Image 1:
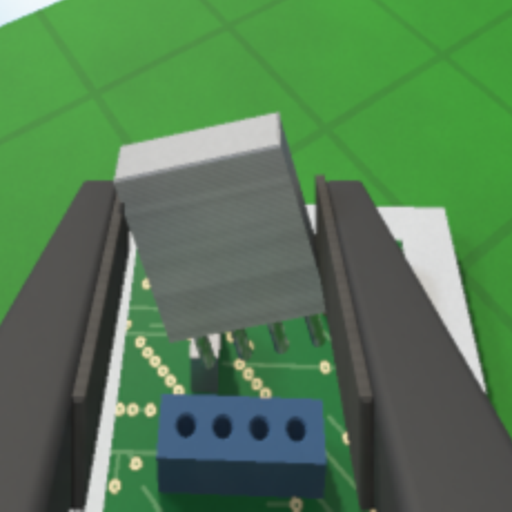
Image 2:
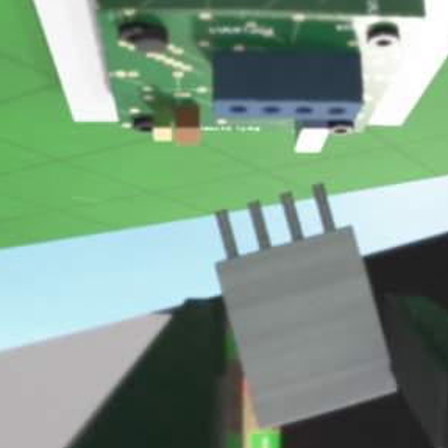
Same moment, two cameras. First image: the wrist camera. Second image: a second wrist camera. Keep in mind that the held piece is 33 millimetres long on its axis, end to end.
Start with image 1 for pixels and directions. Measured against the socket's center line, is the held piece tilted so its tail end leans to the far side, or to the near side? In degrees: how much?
9° to the far side
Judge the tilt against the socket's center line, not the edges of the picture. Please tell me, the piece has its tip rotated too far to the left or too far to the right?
Too far to the right.
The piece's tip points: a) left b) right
b
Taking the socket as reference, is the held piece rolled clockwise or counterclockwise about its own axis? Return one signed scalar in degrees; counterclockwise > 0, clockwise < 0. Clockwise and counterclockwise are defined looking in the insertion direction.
2
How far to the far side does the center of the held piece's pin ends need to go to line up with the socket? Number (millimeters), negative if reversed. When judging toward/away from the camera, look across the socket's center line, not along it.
-2
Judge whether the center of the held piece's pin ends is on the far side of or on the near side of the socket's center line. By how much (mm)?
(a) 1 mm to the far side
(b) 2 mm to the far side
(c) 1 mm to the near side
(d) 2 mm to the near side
b
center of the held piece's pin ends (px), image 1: [263, 350]
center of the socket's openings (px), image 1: [241, 427]
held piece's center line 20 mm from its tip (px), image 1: [224, 230]
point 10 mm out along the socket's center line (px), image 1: [242, 383]
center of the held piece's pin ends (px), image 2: [269, 197]
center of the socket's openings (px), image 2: [287, 110]
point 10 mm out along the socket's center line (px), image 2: [288, 172]
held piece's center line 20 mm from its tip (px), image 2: [304, 324]
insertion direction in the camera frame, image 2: [0.00, -0.96, 0.28]
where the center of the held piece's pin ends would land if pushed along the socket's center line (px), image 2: [267, 115]
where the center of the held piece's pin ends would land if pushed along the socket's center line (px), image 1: [261, 409]
